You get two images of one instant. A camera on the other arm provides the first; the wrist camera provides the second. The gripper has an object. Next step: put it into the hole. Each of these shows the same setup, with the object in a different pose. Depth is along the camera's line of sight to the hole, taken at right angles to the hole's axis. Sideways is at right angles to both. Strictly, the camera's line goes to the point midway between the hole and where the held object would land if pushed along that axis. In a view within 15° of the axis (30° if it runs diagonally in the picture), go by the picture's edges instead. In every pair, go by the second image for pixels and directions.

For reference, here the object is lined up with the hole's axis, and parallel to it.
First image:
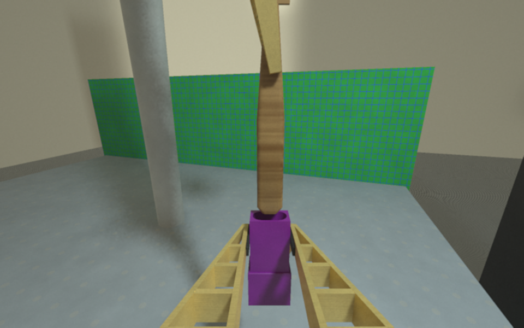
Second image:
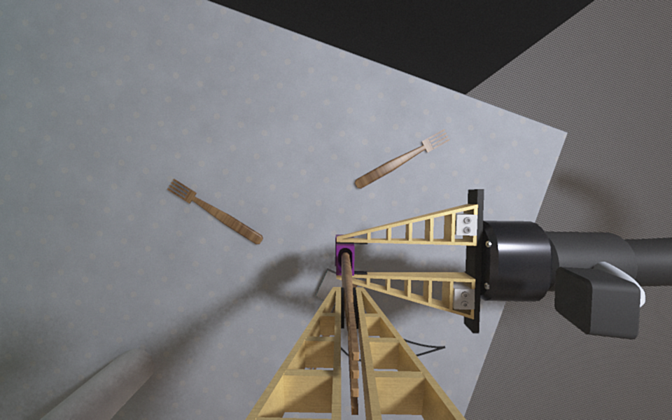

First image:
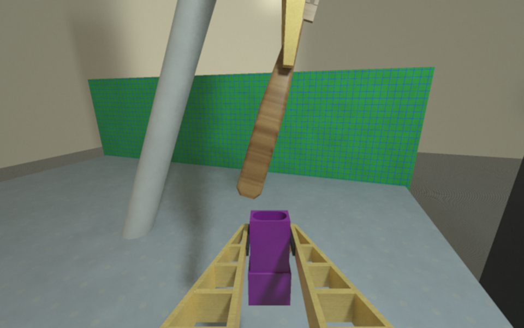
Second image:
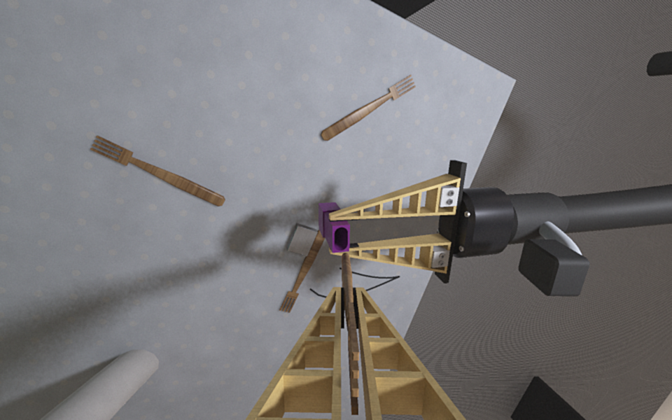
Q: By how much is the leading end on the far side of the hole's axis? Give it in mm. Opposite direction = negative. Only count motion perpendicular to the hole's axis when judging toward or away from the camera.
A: 13.0
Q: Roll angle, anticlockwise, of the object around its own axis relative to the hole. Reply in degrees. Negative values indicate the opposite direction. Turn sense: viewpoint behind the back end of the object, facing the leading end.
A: -2.1
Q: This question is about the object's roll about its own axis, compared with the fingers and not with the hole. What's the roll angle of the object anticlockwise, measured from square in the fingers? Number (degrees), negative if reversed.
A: 0.0
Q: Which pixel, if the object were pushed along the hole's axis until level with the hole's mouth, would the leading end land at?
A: (341, 254)

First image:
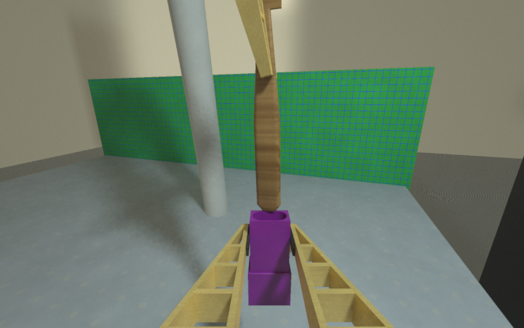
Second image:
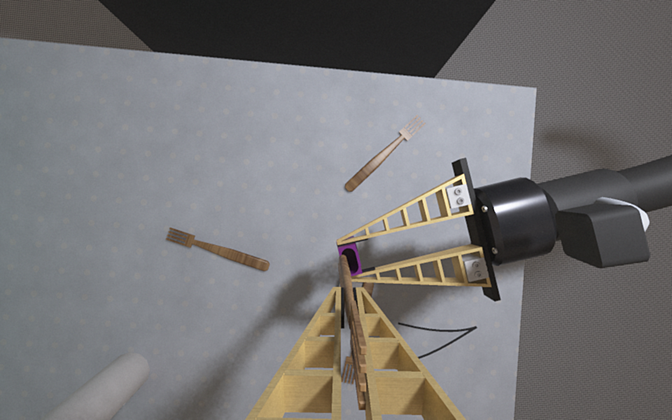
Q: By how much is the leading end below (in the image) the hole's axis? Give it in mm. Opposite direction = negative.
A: 1.9
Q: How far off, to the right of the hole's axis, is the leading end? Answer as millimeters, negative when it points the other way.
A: -6.5
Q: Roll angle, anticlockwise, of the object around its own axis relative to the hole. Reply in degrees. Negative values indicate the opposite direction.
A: -14.3
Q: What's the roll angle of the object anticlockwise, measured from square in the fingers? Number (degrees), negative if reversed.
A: 0.0
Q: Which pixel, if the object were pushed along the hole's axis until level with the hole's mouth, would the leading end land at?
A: (342, 263)

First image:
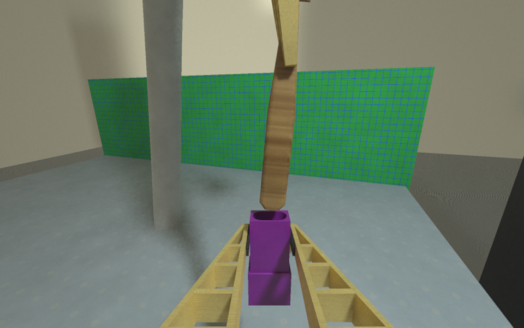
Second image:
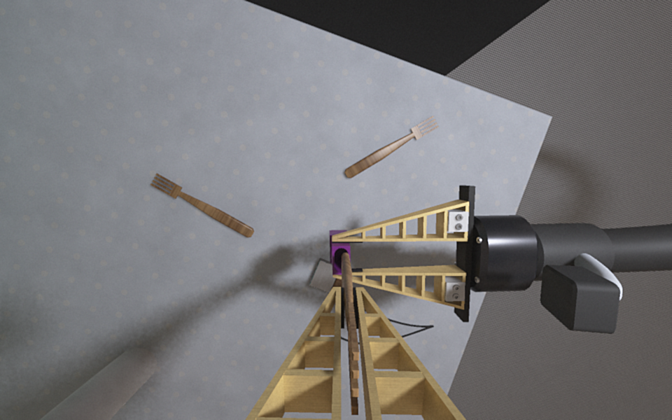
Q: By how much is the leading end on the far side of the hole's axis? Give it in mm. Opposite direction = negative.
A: -0.6
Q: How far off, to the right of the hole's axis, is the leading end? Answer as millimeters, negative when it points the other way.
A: 3.1
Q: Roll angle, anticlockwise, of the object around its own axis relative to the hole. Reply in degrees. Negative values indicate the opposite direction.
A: -1.5
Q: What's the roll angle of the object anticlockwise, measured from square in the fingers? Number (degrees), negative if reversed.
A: 0.0
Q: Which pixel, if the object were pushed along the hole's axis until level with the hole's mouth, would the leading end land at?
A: (344, 259)

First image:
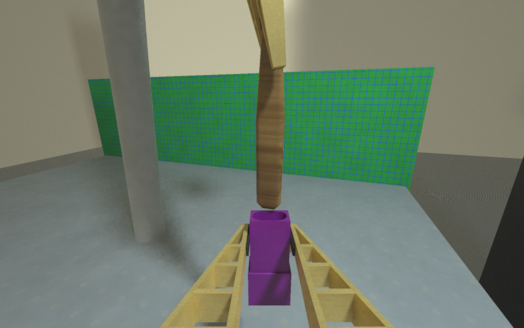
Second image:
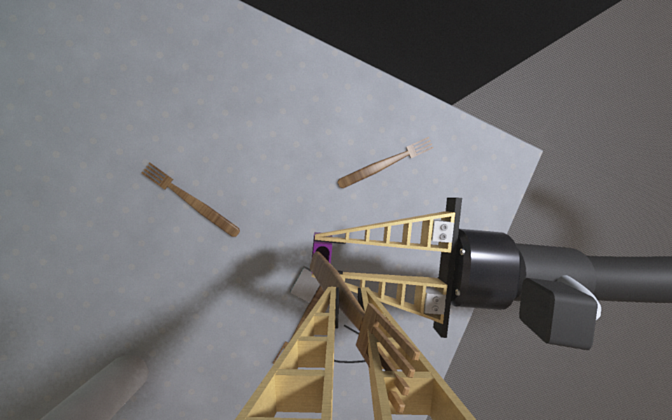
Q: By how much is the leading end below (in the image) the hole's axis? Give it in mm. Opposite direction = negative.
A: 0.1
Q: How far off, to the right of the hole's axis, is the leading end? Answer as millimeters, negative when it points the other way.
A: -6.2
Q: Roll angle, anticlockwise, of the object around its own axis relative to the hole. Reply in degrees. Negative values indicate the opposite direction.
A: -11.9
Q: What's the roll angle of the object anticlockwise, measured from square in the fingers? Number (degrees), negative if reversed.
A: -16.5
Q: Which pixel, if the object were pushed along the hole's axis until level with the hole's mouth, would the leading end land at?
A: (314, 259)

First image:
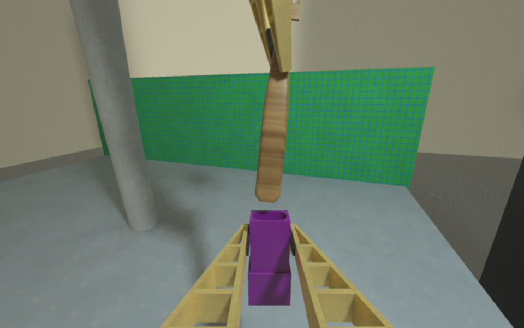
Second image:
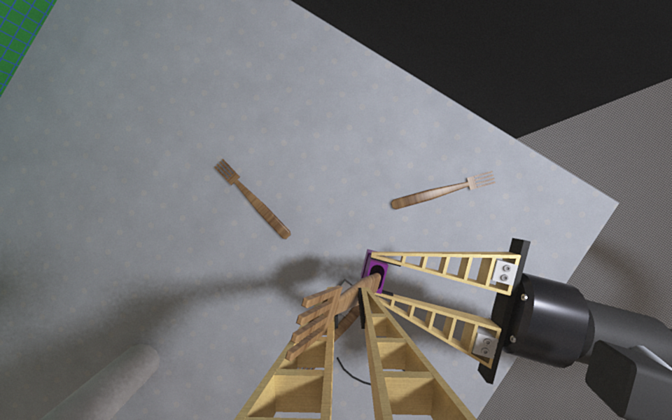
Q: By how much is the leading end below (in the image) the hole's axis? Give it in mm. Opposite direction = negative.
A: 1.8
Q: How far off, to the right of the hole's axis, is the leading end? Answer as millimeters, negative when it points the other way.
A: -0.6
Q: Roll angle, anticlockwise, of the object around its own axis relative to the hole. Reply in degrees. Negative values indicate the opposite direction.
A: -1.9
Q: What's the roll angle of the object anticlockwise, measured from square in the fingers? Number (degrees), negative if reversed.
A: -16.9
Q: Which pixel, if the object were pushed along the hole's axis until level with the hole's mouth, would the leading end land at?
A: (375, 279)
